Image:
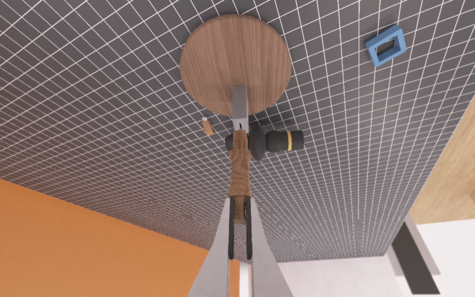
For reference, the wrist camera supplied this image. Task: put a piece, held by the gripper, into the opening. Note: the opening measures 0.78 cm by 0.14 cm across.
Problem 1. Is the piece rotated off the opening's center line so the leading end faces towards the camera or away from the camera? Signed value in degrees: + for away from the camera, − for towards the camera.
0
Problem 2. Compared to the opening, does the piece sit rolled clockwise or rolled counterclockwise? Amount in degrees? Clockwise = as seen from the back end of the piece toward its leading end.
Unclear from this view: probably between 26° clockwise and 11° counterclockwise. A closer look or another angle would help.
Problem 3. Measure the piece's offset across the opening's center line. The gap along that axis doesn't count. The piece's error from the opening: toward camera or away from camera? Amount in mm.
Toward camera, 3.0 mm.
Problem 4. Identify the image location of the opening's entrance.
[240, 126]
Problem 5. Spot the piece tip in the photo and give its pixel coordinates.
[240, 130]
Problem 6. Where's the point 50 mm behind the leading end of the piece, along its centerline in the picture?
[240, 190]
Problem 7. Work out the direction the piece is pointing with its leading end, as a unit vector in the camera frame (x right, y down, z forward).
[0.01, -0.79, 0.62]
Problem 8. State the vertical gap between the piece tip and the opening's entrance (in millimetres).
7.3 mm
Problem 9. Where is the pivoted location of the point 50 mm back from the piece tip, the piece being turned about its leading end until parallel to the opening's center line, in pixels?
[240, 190]
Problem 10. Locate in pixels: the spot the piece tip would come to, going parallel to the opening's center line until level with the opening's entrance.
[240, 123]
